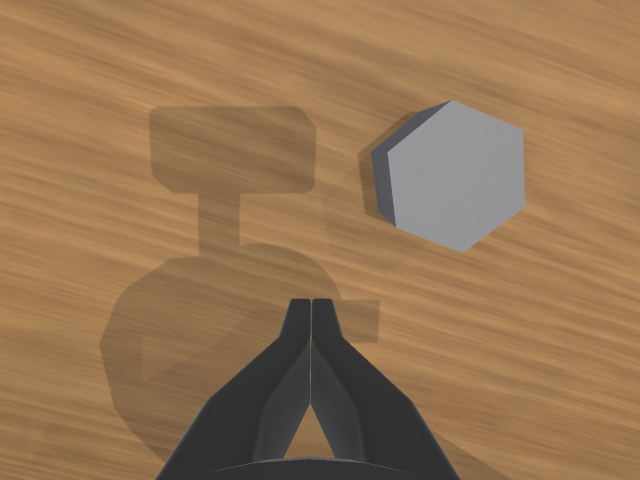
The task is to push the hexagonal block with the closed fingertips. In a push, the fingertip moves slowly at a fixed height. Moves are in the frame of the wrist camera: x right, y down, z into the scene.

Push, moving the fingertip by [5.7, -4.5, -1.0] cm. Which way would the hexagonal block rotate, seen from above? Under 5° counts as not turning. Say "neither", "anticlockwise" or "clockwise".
anticlockwise
